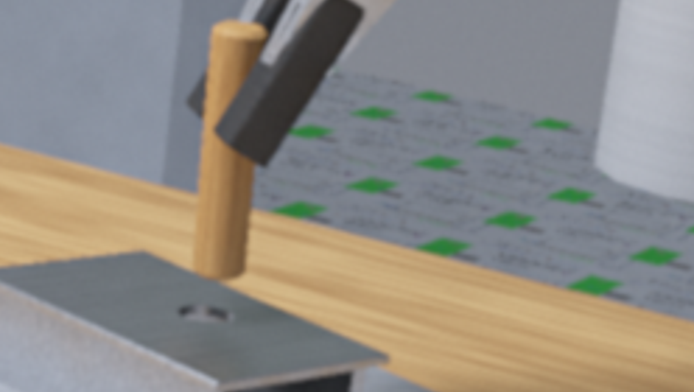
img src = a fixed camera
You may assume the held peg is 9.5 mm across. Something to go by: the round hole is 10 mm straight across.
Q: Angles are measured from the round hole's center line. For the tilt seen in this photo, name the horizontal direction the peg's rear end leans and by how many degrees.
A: Left, 1.6°
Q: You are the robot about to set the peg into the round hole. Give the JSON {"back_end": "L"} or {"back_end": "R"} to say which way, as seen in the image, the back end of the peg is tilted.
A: {"back_end": "L"}
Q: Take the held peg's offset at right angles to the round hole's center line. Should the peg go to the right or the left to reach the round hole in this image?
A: The left
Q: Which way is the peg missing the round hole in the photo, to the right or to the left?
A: It's missing it to the right.
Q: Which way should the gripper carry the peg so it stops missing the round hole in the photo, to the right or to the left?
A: It should carry it to the left.
